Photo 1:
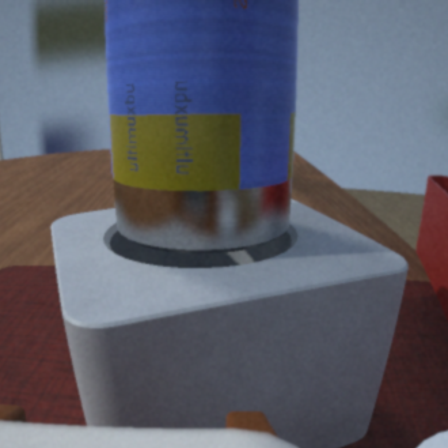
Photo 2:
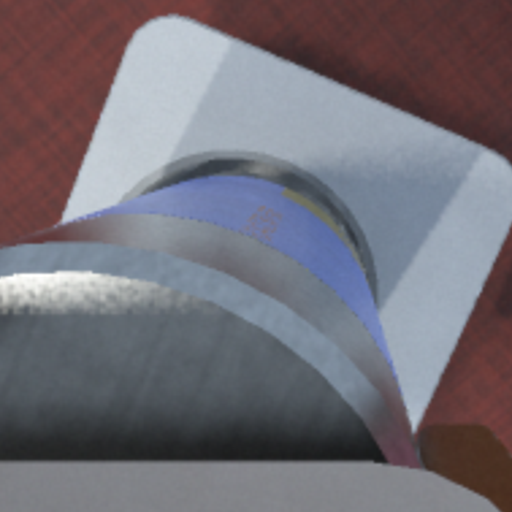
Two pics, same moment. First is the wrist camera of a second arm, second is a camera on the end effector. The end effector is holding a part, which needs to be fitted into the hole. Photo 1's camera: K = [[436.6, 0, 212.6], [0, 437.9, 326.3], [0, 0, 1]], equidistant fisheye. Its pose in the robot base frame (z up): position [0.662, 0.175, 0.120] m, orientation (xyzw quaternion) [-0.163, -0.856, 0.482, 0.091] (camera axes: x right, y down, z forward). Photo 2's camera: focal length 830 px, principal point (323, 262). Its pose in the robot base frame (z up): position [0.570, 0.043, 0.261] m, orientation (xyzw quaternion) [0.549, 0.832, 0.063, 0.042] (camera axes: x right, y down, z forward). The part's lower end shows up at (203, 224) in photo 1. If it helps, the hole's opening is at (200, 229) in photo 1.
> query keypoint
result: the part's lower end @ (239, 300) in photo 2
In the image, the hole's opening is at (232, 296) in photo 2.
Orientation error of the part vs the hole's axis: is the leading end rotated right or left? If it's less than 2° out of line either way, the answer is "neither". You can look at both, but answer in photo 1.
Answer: neither
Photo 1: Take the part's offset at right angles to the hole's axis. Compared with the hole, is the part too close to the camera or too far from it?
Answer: Too close
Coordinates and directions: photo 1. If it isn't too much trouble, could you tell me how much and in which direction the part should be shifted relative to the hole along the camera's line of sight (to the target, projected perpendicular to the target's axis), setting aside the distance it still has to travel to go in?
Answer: 1.6 mm away from the camera
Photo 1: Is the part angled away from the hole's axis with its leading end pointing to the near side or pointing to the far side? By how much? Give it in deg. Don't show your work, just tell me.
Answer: 0°
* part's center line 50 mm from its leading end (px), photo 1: (201, 77)
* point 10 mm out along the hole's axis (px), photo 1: (200, 202)
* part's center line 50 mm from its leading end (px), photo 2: (209, 357)
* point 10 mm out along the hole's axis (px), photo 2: (227, 305)
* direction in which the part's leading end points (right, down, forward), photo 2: [0.00, -0.15, 0.99]
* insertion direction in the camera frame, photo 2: [0.00, -0.15, 0.99]
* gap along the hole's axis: 2.4 mm
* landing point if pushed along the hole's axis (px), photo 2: (240, 298)
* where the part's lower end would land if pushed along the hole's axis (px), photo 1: (203, 231)
